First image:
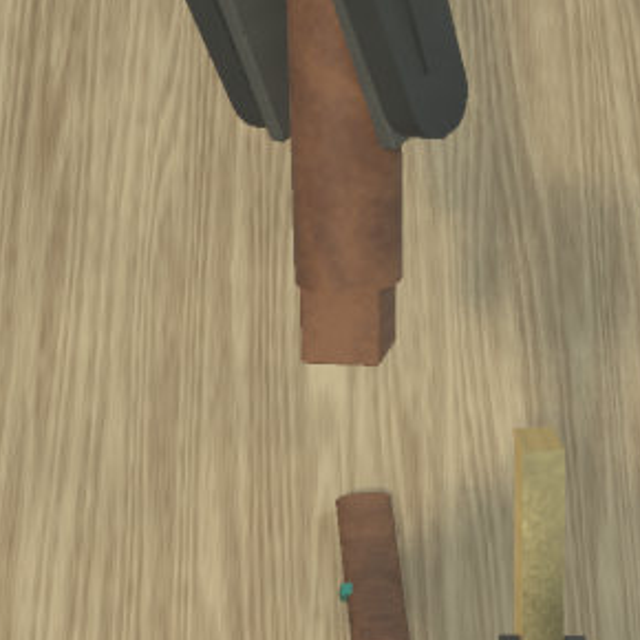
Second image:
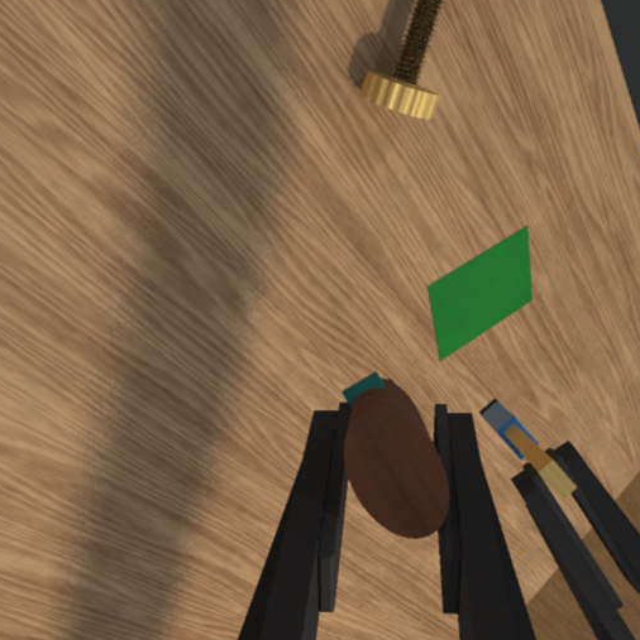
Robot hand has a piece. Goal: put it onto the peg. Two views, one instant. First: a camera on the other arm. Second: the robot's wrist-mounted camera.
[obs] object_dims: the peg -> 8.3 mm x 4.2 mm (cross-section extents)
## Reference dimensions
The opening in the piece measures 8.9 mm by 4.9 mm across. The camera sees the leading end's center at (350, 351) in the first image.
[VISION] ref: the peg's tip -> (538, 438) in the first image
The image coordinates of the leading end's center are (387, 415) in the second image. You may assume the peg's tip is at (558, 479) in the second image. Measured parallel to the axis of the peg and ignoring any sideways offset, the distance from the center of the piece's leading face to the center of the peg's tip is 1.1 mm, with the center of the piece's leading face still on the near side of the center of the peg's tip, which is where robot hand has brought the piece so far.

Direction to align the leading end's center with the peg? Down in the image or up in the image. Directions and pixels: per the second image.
Down
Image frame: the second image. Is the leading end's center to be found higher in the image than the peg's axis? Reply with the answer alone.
Yes
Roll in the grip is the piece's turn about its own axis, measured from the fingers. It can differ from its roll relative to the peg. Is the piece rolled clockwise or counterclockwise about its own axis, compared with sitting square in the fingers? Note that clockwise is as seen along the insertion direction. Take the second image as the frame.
Counterclockwise
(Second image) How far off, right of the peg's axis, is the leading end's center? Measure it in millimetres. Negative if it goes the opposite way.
-38.2
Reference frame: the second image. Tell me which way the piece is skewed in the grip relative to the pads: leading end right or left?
Left
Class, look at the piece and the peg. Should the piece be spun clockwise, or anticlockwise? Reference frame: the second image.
anticlockwise
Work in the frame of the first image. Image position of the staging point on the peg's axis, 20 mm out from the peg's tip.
(538, 245)
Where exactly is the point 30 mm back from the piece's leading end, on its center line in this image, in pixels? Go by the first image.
(346, 107)
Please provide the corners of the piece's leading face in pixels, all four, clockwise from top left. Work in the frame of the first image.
(323, 336), (397, 339), (379, 367), (300, 363)
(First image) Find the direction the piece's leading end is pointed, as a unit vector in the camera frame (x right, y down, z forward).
[-0.02, 0.95, 0.30]
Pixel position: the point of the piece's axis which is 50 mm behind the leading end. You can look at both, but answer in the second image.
(393, 455)
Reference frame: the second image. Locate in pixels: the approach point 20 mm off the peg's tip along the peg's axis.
(578, 501)
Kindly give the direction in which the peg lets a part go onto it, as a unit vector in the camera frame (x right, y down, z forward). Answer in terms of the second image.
[-0.02, 0.03, 1.00]
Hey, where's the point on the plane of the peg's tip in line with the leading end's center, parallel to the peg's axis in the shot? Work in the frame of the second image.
(388, 414)
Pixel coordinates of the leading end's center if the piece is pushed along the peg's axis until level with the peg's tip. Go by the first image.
(351, 359)
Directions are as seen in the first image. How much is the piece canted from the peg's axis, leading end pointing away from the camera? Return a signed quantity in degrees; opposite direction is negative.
1
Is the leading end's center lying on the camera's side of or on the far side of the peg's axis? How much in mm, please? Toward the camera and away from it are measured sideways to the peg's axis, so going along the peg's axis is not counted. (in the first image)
Far side, 35.1 mm
